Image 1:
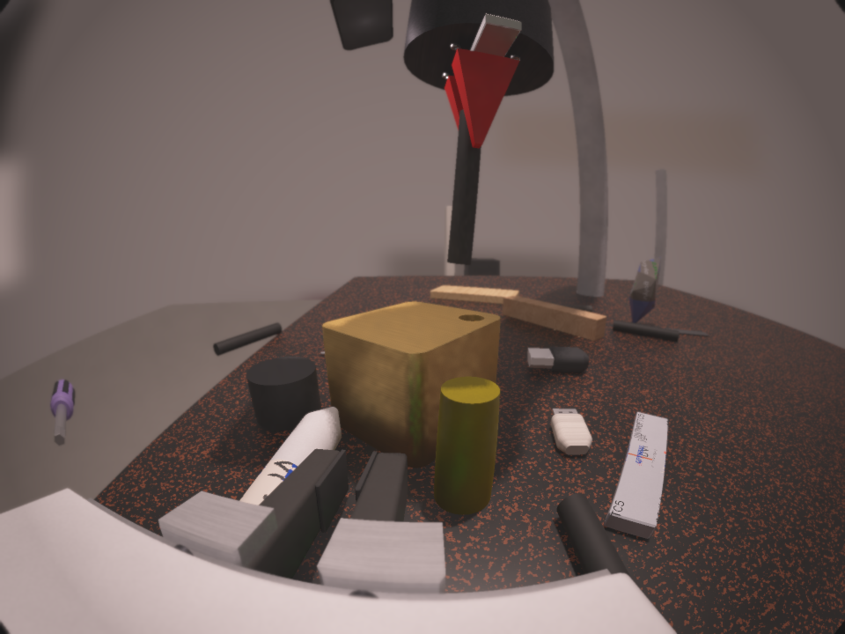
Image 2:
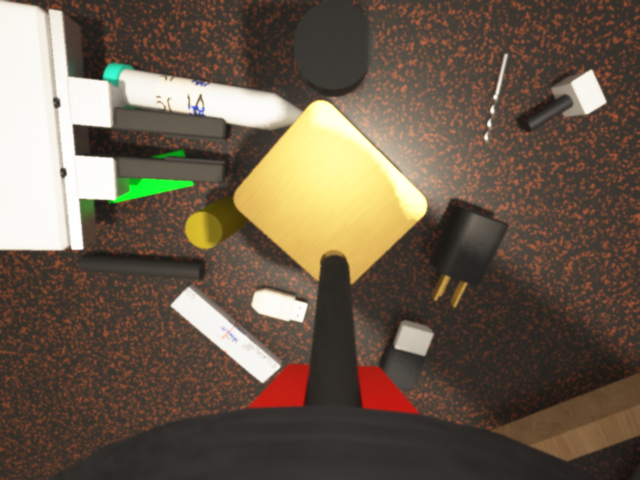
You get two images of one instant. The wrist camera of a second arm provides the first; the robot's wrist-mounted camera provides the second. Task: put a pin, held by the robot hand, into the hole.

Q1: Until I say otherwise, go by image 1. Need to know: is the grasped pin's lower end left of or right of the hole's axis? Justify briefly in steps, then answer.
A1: Tip at [459, 263], hole at [471, 317]
Gap along the axis ≈ 28.8 mm
Pushed straight in, it lands at [458, 317]
Its miss has a component of 13.4 px left
Scale that way ≈ 1.88 px/mm
Offset = 13.4 / 1.88 = 7.1 mm
So: Left
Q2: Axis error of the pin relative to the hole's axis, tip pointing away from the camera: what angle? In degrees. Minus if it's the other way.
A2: -1
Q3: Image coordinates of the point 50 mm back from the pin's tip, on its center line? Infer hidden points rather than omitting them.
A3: [467, 168]
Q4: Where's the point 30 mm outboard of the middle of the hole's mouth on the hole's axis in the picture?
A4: [472, 261]
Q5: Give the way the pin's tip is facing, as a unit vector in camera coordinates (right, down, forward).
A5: [-0.08, 0.97, 0.24]
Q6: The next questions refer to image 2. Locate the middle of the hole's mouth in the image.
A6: [333, 262]
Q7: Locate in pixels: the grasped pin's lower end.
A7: [334, 268]
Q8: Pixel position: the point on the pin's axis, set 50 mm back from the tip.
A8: [333, 340]
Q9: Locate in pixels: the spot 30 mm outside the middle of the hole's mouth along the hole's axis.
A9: [332, 285]
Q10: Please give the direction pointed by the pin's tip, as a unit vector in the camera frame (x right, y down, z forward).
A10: [0.05, -0.34, 0.94]
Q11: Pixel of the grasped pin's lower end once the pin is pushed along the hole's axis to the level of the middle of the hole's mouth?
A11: [335, 249]
